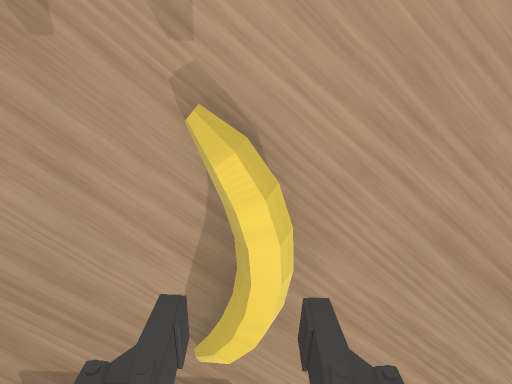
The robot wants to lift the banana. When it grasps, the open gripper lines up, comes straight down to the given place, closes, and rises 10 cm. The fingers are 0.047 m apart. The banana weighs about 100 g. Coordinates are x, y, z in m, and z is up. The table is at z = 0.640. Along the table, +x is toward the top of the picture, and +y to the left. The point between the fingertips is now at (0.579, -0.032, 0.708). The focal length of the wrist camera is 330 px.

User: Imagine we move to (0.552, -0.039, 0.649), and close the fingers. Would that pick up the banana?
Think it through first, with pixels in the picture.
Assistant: Open fingertips: (221, 272) and (297, 274)
Their height above the table: 0.009 m
Way in: clear.
The fingers overlap it by 0.020 m from their tips.
Width at the pads: 0.035 m
Once gripped, the pads press on it head-on.
Weight: about 100 g
Center of mass: (248, 266), 0.011 m horizontally from the middle of where it's gripped
The pads can hold that.
Answer: Yes
